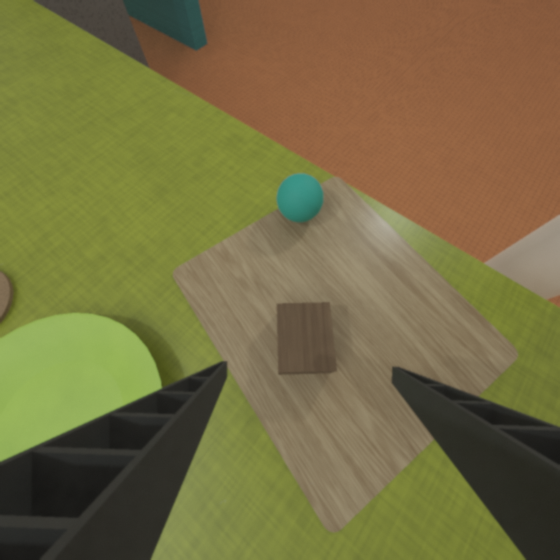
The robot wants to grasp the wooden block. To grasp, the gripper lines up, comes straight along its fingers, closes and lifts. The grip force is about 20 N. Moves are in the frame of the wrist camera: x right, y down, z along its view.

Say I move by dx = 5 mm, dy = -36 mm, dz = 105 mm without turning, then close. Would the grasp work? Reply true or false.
false

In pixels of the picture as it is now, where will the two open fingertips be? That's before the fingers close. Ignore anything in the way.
(255, 291) and (349, 294)

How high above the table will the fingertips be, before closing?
26 mm
